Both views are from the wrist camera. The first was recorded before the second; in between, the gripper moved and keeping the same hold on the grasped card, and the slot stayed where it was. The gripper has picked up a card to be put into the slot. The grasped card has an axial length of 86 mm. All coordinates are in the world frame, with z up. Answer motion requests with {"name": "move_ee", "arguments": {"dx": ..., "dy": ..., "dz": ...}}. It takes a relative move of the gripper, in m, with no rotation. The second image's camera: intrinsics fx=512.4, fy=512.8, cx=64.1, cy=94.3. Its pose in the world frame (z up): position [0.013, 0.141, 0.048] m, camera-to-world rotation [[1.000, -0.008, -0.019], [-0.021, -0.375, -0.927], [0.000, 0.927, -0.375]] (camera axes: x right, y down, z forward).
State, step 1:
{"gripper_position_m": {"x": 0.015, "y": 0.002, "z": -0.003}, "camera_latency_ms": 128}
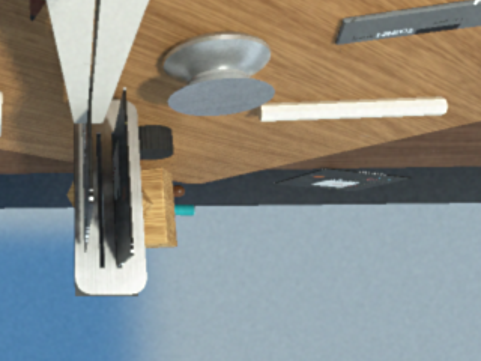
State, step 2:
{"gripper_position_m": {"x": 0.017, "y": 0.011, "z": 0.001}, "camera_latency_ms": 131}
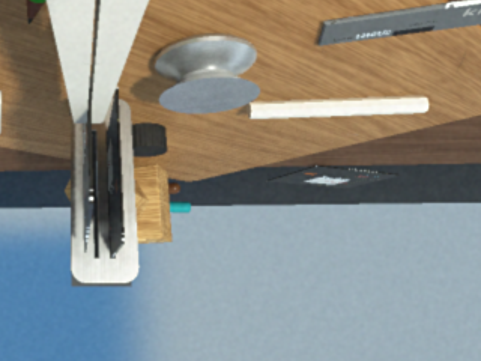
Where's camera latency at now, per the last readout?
131 ms

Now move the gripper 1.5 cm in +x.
{"name": "move_ee", "arguments": {"dx": 0.015, "dy": 0.000, "dz": 0.000}}

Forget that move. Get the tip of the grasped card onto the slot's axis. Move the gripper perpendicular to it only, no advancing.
{"name": "move_ee", "arguments": {"dx": 0.005, "dy": 0.000, "dz": 0.000}}

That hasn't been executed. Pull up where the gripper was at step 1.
{"x": 0.015, "y": 0.002, "z": -0.003}
